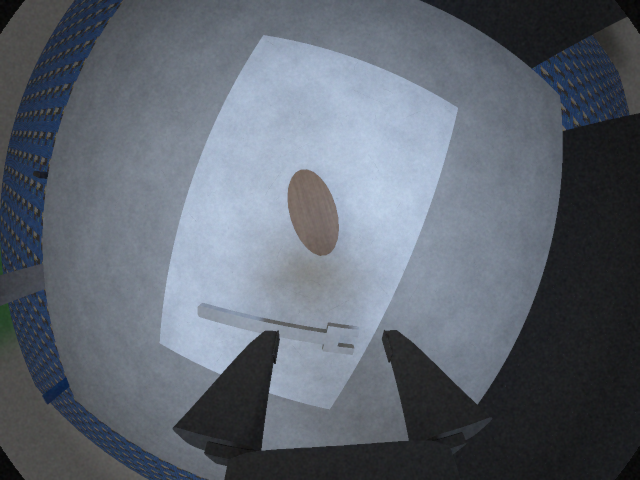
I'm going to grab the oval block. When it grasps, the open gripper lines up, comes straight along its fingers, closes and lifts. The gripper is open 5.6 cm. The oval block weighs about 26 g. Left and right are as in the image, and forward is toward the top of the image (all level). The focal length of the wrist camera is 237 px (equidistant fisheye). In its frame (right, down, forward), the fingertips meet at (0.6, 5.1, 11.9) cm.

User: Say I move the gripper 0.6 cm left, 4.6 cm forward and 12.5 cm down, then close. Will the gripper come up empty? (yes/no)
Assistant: no

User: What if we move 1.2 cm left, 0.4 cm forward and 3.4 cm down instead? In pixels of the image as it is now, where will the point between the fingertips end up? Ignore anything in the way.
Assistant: (310, 305)

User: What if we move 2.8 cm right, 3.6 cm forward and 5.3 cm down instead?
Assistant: (366, 252)

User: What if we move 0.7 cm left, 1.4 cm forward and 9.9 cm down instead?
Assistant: (318, 267)

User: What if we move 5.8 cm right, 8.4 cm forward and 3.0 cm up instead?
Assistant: (477, 172)

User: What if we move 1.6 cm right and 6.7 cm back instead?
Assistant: (352, 415)

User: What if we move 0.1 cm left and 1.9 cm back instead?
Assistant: (329, 363)

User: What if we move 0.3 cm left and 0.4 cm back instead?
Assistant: (325, 341)

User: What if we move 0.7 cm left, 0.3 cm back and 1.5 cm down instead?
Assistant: (318, 327)
